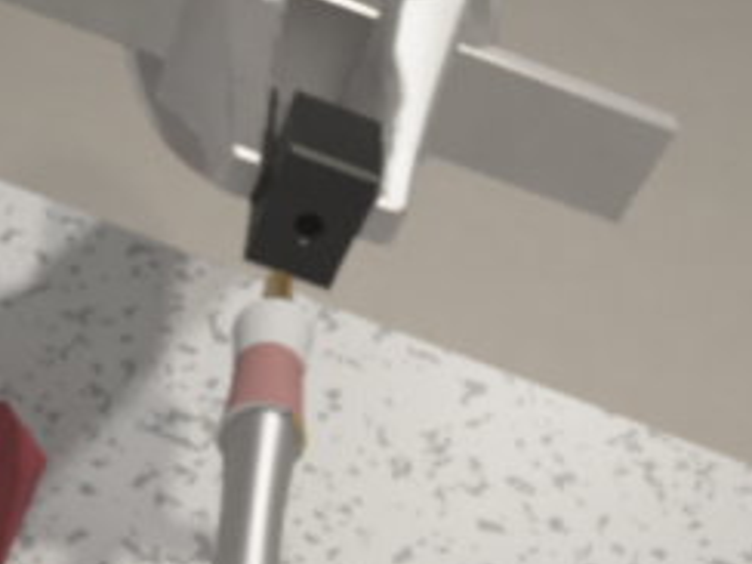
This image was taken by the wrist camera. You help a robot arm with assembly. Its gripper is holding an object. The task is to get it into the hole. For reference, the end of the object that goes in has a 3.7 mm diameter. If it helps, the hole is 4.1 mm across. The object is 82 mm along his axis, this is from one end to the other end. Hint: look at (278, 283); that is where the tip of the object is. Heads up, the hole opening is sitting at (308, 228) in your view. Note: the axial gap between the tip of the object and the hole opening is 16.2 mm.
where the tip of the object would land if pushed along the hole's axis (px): (284, 220)
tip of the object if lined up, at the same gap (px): (304, 292)
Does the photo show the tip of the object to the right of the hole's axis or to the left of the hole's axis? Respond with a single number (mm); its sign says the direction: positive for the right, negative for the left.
-3.3
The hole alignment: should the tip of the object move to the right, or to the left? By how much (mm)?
right, 3.3 mm
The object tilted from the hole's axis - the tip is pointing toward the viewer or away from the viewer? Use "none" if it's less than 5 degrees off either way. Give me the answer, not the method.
none
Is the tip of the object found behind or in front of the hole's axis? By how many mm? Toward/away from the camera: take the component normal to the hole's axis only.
in front, 1.0 mm
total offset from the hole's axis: 3.4 mm
